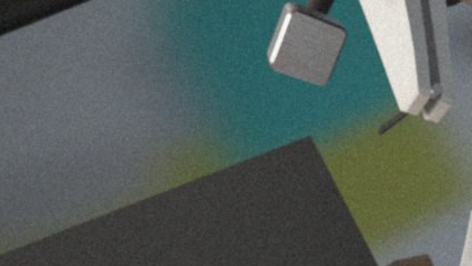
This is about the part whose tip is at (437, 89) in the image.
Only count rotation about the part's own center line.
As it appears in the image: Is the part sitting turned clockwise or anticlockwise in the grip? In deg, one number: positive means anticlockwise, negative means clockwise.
-27
